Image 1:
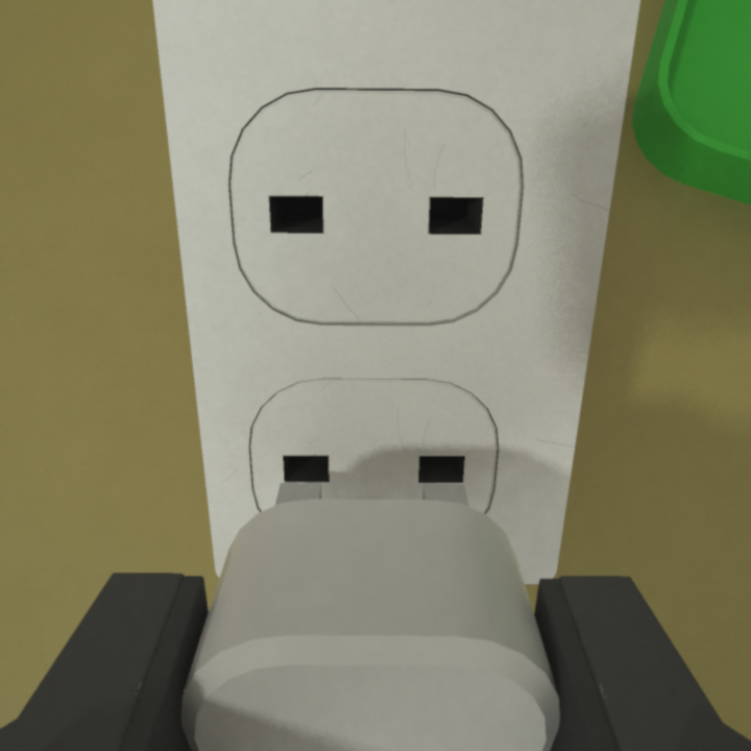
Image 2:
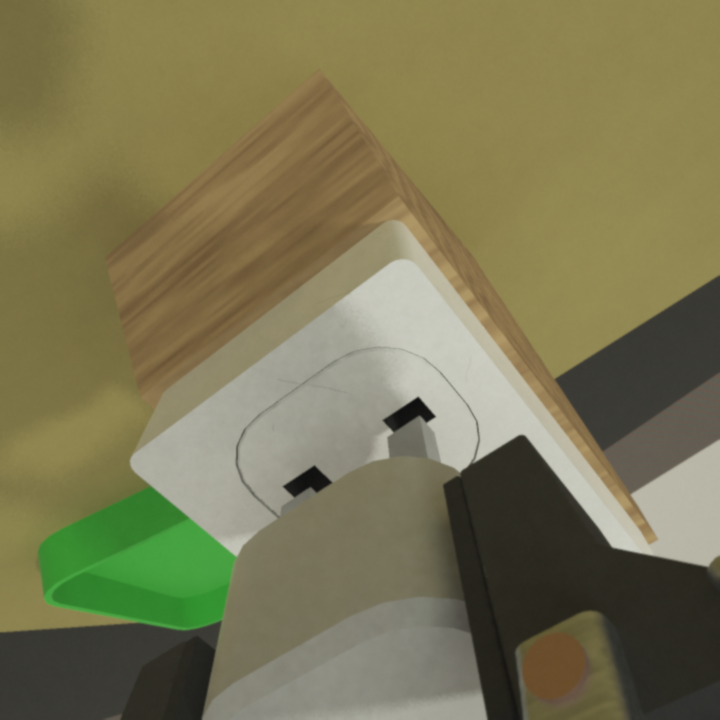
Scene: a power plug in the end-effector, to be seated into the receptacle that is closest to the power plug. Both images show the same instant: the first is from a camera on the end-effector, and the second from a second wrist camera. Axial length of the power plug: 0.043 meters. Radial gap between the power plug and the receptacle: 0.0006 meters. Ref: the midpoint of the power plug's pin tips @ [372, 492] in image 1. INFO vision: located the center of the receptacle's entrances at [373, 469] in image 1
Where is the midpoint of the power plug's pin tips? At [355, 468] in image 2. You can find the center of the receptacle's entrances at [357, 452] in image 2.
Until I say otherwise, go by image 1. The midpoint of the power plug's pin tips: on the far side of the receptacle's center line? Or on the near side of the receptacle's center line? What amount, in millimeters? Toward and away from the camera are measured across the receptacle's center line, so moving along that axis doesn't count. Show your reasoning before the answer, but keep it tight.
Image 1: tip at [372, 492], receptacle at [373, 469]
Image 2: tip at [355, 468], receptacle at [357, 452]
Let g be the gap along the axis, d the offset away from image 1's camera, and s the offset to the right in image 1
s ≈ -0.3 mm
In image 1 it looks 3.6 mm out along the axis: 0.52 g + 0.85 d = 3.6
In image 2 it looks 2.5 mm out along the axis: 0.59 g - 0.64 d + 0.49 s = 2.5
Solving: g = 5.5 mm, d = 0.9 mm
So: 0.9 mm to the far side
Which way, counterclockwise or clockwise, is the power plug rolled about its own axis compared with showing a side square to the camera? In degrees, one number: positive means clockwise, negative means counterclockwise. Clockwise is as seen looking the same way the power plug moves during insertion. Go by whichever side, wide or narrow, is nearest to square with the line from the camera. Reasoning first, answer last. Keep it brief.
Across its tip, its midline runs from [281, 492] to [462, 493]
Square to the camera, that would run from [281, 492] to [462, 493]
So it's rolled about 0°
So: 0
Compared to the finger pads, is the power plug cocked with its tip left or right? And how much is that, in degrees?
0°
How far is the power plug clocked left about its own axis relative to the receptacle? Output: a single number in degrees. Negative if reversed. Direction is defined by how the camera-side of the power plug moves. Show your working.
Across its tip, its midline runs from [281, 492] to [462, 493]
Matched to the receptacle, that would run from [281, 492] to [462, 493]
So it's rolled about 0°
So: 0
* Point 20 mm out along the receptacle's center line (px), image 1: [374, 547]
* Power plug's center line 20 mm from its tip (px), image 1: [371, 580]
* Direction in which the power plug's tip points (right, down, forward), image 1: [0.00, -0.40, 0.92]
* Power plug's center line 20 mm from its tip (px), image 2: [358, 560]
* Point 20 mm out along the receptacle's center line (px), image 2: [359, 536]
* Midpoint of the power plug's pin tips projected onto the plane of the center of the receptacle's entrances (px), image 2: [355, 448]
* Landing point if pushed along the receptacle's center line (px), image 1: [372, 473]
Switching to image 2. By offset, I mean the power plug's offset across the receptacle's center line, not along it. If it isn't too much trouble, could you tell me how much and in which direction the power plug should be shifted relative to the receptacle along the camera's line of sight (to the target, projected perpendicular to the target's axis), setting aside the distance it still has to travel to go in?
0.9 mm away from the camera
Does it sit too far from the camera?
No.
